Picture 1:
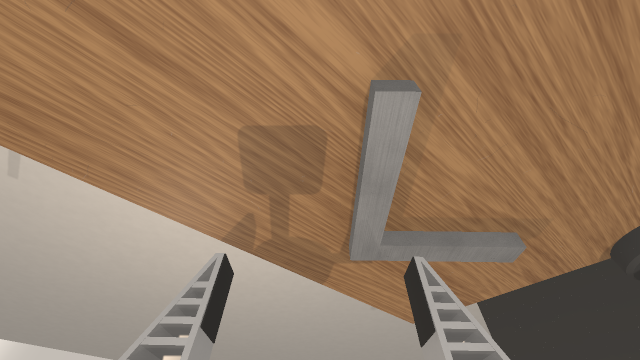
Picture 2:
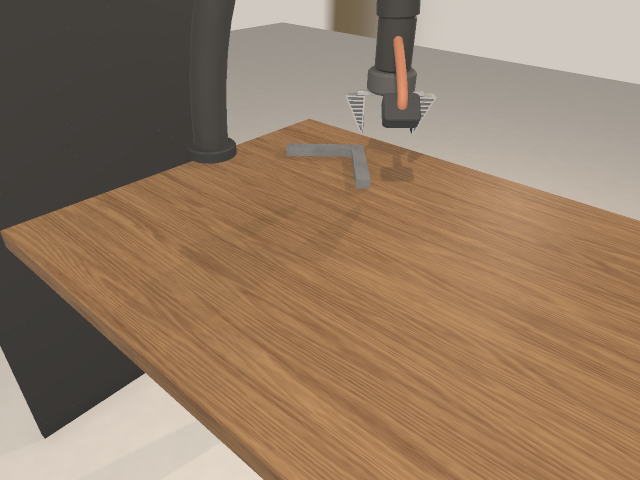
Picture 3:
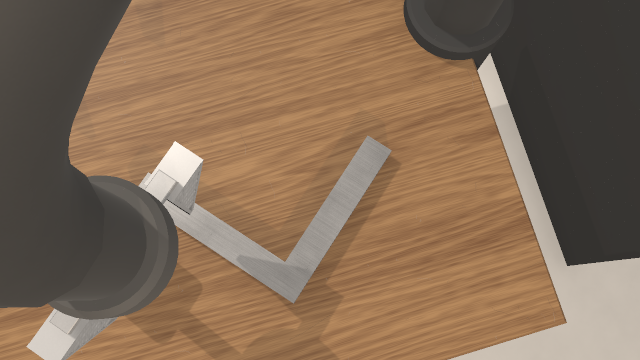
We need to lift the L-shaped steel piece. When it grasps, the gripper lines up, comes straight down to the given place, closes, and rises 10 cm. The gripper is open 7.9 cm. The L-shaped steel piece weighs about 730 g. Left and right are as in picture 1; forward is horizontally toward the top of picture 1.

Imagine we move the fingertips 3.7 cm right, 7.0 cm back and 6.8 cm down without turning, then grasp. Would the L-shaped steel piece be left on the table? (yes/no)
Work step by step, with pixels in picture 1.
Open fingertips: [317, 234] and [414, 236]
Their height above the table: 1.1 cm
Way in: a finger hits the L-shaped steel piece at [413, 245].
Answer: yes

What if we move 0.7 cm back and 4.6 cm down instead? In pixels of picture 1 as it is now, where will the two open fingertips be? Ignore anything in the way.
[253, 200] and [386, 203]

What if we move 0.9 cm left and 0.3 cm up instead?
[208, 270] and [389, 273]

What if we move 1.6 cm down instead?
[240, 234] and [400, 237]

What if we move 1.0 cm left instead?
[207, 263] and [385, 266]
